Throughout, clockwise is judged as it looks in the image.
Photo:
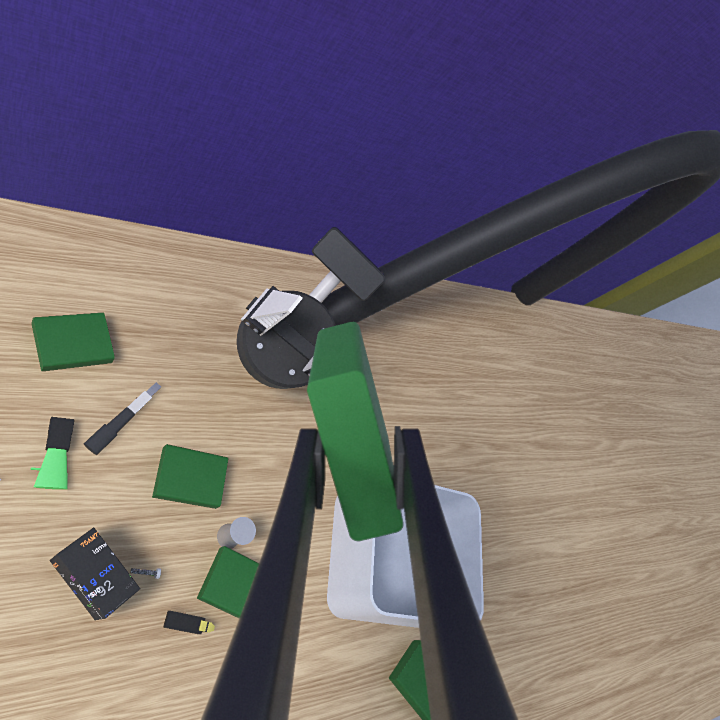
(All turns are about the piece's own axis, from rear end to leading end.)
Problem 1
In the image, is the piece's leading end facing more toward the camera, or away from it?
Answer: Away
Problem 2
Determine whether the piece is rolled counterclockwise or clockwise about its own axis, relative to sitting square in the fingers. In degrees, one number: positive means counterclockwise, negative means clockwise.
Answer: 14.3
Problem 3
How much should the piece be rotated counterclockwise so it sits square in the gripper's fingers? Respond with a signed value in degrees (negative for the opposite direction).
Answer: -14.3
